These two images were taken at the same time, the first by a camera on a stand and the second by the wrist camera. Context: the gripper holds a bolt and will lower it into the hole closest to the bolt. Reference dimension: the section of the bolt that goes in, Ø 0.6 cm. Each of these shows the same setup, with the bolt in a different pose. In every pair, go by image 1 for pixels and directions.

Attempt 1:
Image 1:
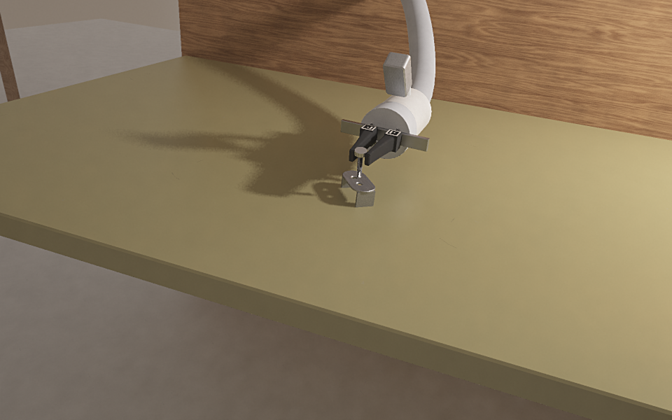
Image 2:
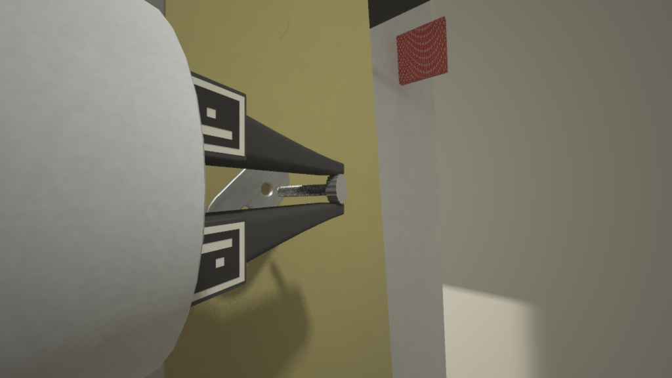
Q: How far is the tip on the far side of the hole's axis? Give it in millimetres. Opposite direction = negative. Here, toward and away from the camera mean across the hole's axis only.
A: -0.4
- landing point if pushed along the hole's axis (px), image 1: (357, 183)
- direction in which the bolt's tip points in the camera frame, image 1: [-0.03, 0.77, 0.64]

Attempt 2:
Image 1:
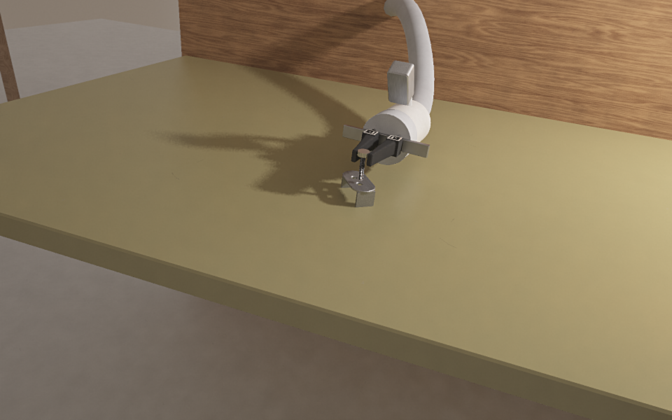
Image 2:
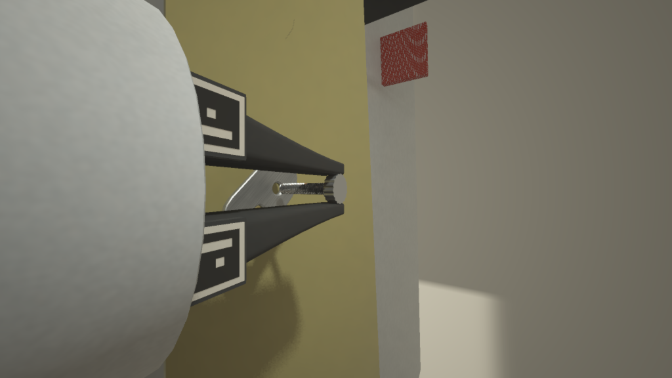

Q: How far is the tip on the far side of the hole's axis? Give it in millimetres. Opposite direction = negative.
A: 1.5
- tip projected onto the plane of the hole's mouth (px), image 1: (359, 183)
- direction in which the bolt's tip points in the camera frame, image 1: [-0.08, 0.86, 0.50]
